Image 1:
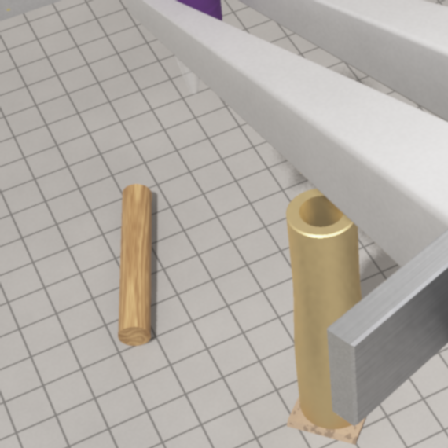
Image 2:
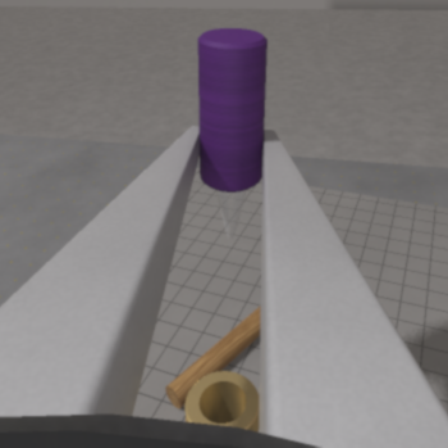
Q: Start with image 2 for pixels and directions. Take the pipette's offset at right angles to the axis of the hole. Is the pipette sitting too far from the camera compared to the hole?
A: Yes
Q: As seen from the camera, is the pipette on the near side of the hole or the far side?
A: far
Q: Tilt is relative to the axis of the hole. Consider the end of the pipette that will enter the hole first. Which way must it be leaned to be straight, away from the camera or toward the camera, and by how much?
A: Toward the camera, 2.1°
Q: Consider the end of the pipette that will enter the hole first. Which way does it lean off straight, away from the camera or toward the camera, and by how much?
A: Away from the camera, 2.1°
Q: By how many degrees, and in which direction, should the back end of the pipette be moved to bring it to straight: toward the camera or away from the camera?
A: 2.1°, away from the camera
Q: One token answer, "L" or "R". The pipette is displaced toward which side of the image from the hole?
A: R
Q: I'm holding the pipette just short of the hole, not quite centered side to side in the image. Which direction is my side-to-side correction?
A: Leftward.
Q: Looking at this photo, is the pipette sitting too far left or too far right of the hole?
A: It's sitting too far right.
